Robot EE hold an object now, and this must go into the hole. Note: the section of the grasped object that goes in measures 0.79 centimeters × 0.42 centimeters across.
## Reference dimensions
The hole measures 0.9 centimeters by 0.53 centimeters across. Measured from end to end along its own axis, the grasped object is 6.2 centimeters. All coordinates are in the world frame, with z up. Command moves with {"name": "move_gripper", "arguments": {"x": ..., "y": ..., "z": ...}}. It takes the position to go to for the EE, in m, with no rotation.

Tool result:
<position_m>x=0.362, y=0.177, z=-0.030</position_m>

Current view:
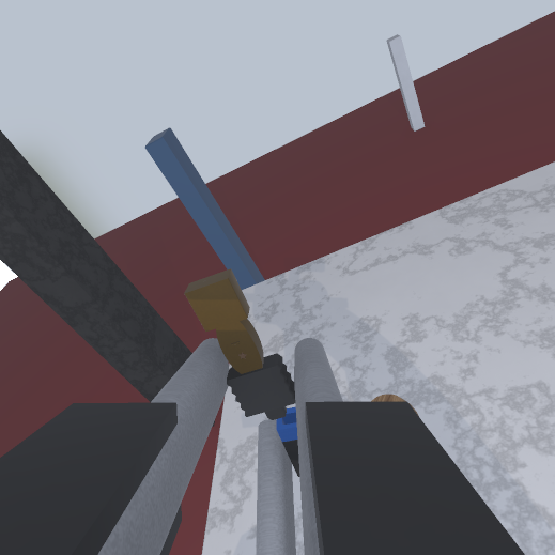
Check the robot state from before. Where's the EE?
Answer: x=0.362, y=0.177, z=-0.030
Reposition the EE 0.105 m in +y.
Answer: {"name": "move_gripper", "arguments": {"x": 0.362, "y": 0.282, "z": -0.030}}
